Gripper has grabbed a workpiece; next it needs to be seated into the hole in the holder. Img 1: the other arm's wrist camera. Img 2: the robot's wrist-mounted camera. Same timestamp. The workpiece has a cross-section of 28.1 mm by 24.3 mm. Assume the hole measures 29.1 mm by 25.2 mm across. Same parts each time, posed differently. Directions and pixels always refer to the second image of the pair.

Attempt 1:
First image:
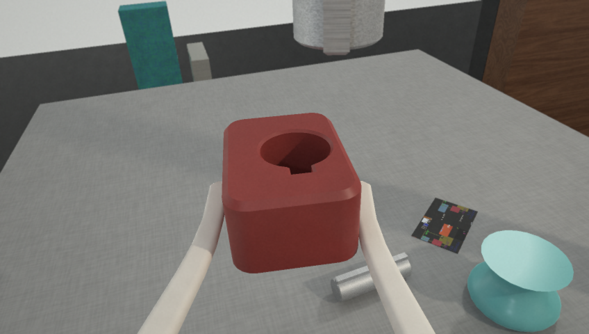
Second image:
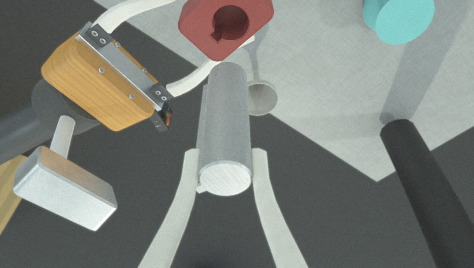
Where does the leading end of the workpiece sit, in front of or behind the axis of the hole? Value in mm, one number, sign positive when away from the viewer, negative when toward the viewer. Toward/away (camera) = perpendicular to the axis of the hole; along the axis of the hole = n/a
17.6
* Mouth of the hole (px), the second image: (230, 23)
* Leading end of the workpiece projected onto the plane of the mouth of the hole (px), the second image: (228, 47)

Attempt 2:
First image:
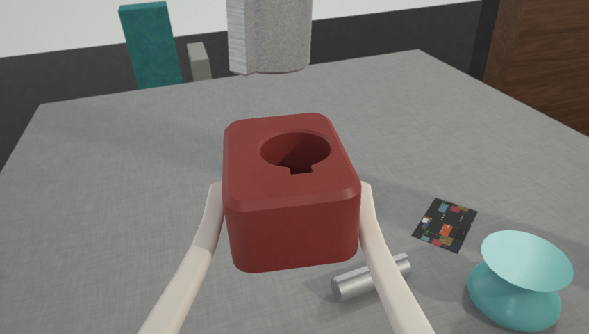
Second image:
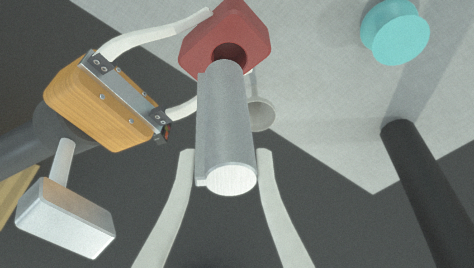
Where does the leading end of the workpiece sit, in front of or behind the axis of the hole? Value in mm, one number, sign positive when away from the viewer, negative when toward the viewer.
-5.8
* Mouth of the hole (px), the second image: (229, 59)
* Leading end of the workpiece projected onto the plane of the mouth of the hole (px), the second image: (225, 52)

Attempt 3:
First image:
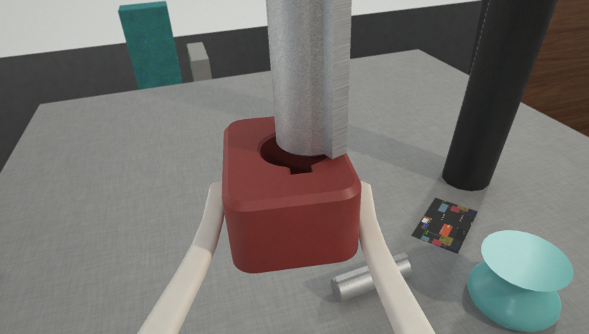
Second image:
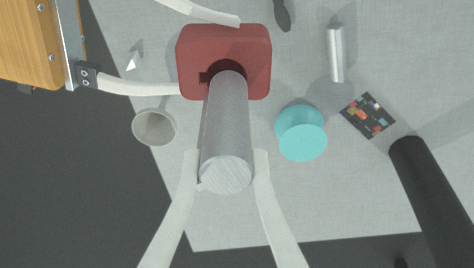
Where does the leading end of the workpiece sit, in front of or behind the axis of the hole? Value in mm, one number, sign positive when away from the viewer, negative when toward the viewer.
5.6
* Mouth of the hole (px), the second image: (226, 78)
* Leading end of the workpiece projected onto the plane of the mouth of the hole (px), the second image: (228, 86)

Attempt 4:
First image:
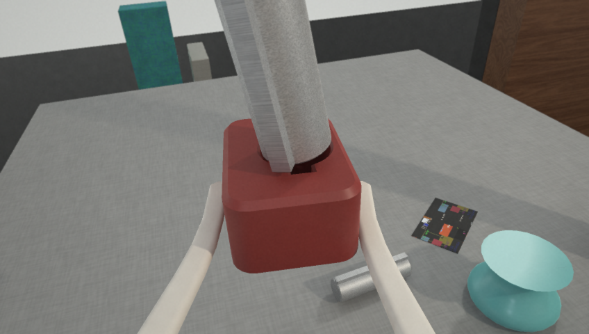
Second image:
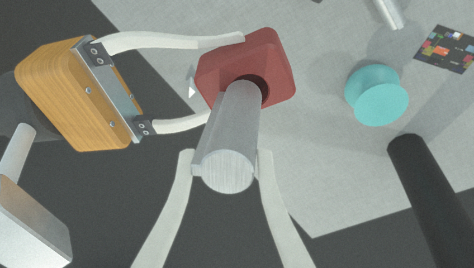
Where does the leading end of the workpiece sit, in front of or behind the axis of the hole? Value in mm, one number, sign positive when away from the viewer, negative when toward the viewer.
1.9
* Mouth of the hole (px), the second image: (249, 91)
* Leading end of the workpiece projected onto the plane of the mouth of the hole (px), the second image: (243, 94)
